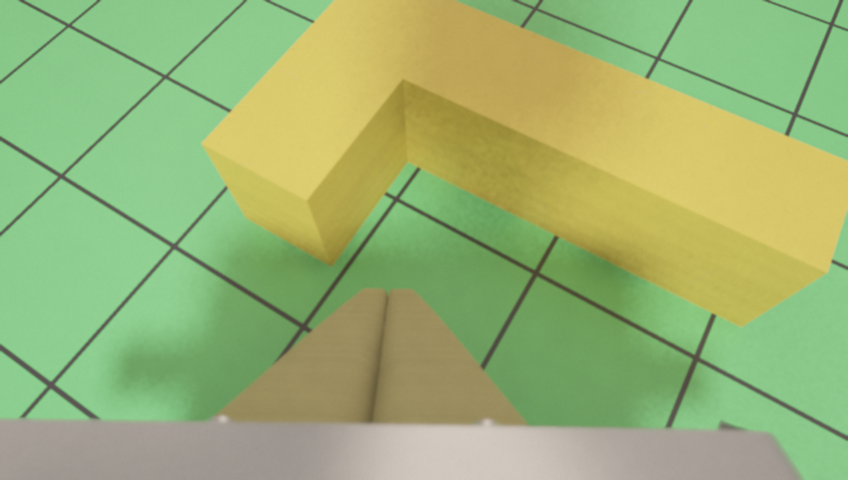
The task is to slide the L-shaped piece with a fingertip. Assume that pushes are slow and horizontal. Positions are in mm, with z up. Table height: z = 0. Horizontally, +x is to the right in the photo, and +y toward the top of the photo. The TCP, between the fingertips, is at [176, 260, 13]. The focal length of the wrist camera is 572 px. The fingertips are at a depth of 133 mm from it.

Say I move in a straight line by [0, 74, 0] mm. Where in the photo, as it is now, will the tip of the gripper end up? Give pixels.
[397, 72]

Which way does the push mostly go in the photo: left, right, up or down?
up

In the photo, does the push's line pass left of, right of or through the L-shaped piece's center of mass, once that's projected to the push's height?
Left of it

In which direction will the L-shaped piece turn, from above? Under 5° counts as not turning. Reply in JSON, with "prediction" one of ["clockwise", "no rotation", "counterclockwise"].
{"prediction": "clockwise"}

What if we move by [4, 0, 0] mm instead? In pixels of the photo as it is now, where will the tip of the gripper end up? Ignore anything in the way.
[407, 314]

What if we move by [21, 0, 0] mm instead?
[481, 314]

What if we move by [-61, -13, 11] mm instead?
[87, 358]
